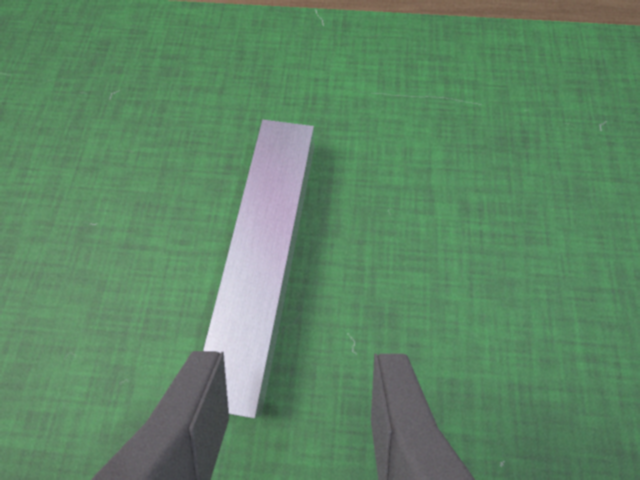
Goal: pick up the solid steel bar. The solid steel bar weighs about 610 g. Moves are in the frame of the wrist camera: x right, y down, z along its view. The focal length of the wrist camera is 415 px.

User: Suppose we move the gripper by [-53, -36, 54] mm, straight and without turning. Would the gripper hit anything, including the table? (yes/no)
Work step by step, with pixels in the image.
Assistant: Path of the gripper's tip: [299, 386] to [178, 255]
Height above the table: 76 mm to 39 mm
Nothing is in the way.
Answer: no

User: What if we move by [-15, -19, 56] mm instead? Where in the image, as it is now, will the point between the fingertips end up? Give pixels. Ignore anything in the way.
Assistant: [270, 294]

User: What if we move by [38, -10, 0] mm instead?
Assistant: [430, 353]

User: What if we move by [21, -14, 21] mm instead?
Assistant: [364, 324]

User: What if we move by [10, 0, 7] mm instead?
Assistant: [332, 378]

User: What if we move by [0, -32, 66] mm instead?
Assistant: [306, 263]

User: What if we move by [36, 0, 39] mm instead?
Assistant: [399, 351]

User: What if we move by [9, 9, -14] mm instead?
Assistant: [332, 440]
